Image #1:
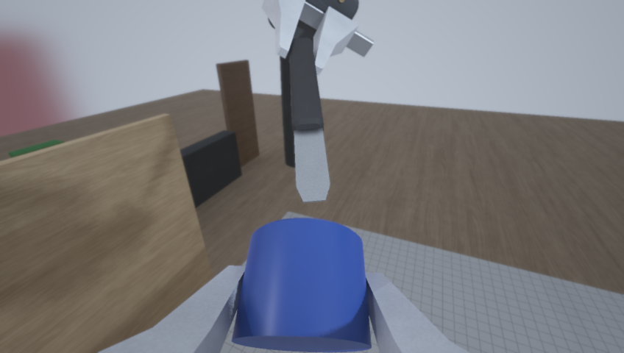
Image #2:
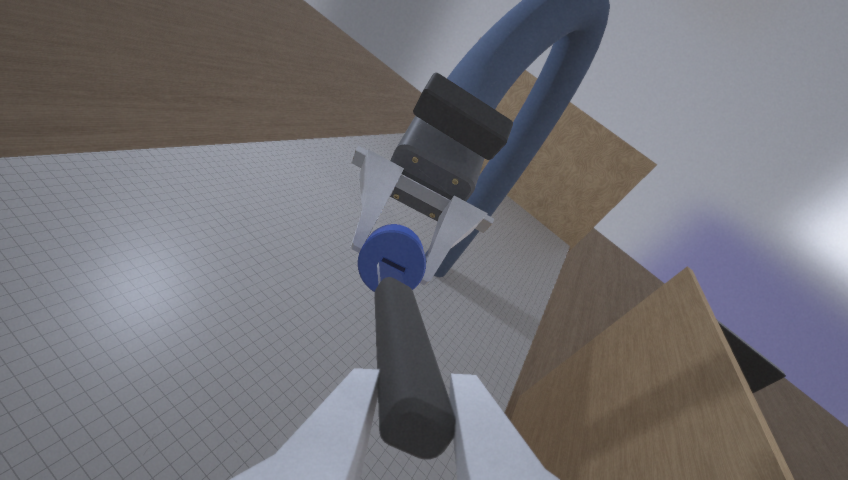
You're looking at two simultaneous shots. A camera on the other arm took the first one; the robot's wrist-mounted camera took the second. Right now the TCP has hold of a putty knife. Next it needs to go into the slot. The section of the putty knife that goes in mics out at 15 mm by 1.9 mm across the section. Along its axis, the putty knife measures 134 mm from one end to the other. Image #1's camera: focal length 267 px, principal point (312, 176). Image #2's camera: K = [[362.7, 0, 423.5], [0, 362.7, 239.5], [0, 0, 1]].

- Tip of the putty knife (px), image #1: (314, 201)
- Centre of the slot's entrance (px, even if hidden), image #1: (304, 242)
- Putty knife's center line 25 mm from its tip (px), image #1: (310, 157)
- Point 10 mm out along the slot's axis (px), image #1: (305, 220)
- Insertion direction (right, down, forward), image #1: [-0.04, 0.79, -0.61]
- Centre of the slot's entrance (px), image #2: (393, 265)
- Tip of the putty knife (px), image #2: (388, 266)
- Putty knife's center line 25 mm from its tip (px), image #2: (391, 279)
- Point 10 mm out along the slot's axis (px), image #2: (392, 269)
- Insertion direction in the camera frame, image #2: [-0.05, -0.16, 0.99]
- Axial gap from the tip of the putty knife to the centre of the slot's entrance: 18.0 mm
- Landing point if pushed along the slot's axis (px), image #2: (390, 259)
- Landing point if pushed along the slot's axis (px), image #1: (313, 241)
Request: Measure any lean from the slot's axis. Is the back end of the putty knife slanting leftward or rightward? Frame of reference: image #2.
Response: It slants rightward.
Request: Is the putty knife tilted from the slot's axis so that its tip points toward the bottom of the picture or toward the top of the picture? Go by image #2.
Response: Up
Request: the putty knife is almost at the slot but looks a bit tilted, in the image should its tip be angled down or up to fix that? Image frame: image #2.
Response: its tip should be angled down.
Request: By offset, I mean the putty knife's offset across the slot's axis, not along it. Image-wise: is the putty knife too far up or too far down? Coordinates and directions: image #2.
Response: Too far up
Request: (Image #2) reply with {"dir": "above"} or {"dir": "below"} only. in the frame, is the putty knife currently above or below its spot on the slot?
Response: {"dir": "above"}
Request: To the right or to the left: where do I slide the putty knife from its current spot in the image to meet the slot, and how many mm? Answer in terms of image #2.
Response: To the right, 2.0 mm
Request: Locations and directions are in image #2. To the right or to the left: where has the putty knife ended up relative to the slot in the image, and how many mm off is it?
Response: To the left, 2.0 mm
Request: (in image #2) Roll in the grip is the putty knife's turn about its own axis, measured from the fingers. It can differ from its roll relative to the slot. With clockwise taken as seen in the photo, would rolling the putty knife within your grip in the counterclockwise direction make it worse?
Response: No
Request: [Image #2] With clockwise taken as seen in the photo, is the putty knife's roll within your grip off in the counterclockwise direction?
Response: No
